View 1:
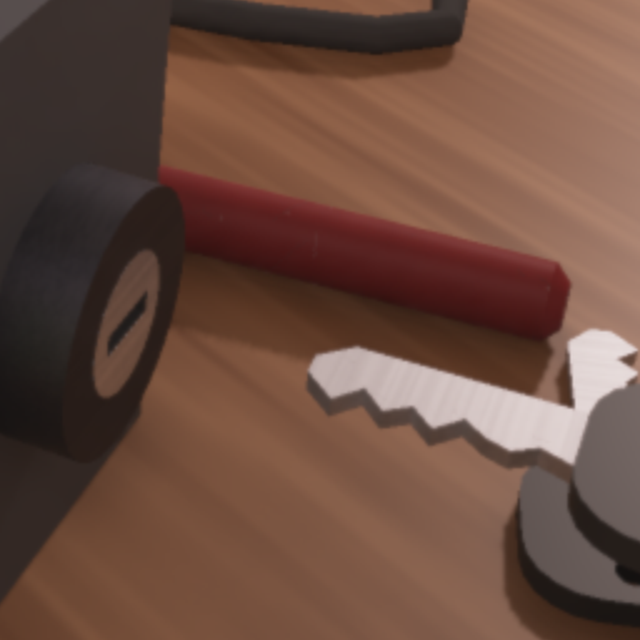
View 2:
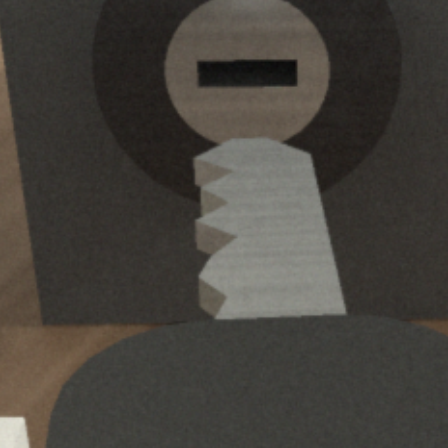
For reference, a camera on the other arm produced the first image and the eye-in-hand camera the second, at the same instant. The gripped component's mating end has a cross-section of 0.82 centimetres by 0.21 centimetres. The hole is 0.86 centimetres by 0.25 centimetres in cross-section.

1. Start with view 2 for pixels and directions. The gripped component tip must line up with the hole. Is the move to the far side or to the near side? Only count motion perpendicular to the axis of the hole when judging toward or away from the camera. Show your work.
View 2: tip at (249, 151), hole at (247, 73)
View 1: tip at (311, 372), hole at (127, 323)
Let g be the gap along the axis, d the offset away from view 2's camera, and s the offset to the right in view 2
s ≈ 0.2 mm
In view 2 it looks 5.5 mm out along the axis: 0.36 g + 0.93 d = 5.5
In view 1 it looks 17.0 mm out along the axis: 0.95 g + 0.19 d + 0.25 s = 17.0
Solving: g = 18.1 mm, d = -1.1 mm
Final answer: Far side

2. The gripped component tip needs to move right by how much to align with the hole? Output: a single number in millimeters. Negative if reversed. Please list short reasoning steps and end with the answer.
Tip at (249, 151), hole at (247, 73)
Gap along the axis ≈ 18.1 mm
Pushed straight in, it lands at (249, 61)
Its miss has a component of 1.9 px right
Scale that way ≈ 11.62 px/mm
Offset = 1.9 / 11.62 = 0.2 mm
Final answer: -0.2

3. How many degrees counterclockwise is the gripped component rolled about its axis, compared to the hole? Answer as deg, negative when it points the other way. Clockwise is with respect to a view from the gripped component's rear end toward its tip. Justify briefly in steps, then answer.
Across its tip, its midline runs from (232, 151) to (266, 150)
Matched to the hole, that would run from (232, 151) to (266, 150)
So it's rolled about 0°
Final answer: 0

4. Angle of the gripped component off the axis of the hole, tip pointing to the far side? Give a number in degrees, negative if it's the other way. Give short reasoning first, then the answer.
If it were straight, the gripped component would be seen about 25° from end-on
It's seen about 25° from end-on
Its rear end leans 25 - 25 = 0°
Final answer: 0

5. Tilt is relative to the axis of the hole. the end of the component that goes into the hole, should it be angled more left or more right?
right

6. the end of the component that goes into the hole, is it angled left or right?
left
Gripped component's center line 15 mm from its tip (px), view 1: (474, 420)
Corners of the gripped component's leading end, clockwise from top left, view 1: (316, 355), (313, 373), (305, 389), (308, 370)
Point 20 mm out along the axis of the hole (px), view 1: (329, 389)
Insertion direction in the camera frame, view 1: [-0.90, -0.23, 0.36]
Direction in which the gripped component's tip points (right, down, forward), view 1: [-0.92, -0.22, 0.32]
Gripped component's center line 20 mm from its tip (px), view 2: (267, 299)
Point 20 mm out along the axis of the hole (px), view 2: (247, 176)
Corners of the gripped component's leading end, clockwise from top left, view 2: (232, 138), (266, 137), (266, 163), (233, 164)
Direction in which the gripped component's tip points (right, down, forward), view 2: [-0.08, -0.56, 0.83]
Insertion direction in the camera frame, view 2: [-0.03, -0.55, 0.83]
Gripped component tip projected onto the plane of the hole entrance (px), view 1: (128, 313)

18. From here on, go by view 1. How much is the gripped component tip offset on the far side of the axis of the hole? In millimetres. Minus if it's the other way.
-0.5

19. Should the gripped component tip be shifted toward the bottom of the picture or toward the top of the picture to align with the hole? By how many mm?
0.9 mm down

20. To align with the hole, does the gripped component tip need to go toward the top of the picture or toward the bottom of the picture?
Down
